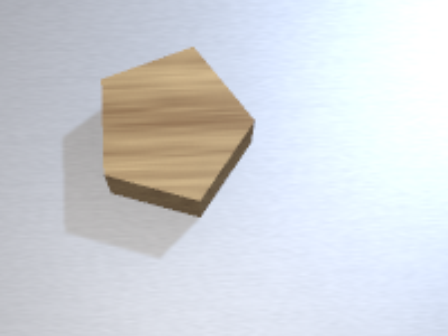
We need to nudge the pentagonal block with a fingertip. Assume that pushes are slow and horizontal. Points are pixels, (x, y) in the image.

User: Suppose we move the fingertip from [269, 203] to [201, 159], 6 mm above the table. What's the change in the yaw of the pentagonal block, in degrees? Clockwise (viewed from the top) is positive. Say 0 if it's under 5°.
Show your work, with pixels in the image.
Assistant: In the image, it goes mostly left.
The center of mass is at [171, 135]. Projected to the push's height, it's at [172, 141].
The push's line passes through the center of mass.
Pushing left, through the center of mass, slides it with almost no turn.
Answer: 0
